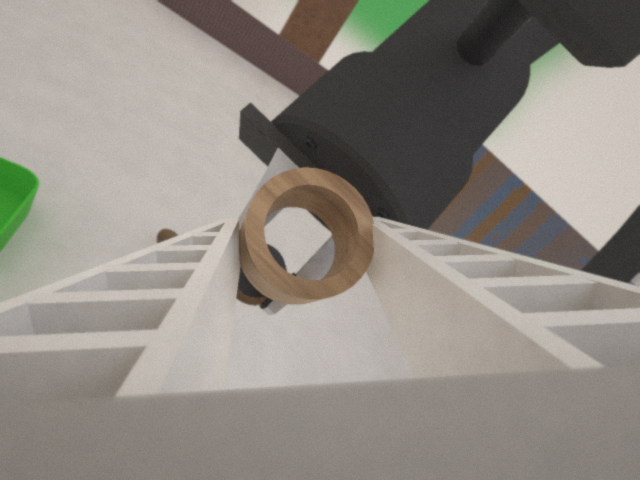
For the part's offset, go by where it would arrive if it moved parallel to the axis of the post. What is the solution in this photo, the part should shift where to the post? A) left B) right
A
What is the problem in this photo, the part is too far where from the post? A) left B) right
B
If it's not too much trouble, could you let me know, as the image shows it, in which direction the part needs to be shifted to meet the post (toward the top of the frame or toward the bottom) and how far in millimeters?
Toward the bottom of the frame, 6.4 mm
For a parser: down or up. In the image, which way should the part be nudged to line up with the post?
down
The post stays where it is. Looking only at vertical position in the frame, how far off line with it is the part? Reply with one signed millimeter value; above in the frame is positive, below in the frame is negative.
+6.4 mm
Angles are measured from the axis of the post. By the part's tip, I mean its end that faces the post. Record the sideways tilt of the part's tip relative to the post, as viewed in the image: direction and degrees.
Left, 7°
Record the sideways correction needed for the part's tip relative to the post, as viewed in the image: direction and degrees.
Right, 7°
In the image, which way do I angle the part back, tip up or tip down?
Tip up
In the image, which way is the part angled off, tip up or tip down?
Tip down
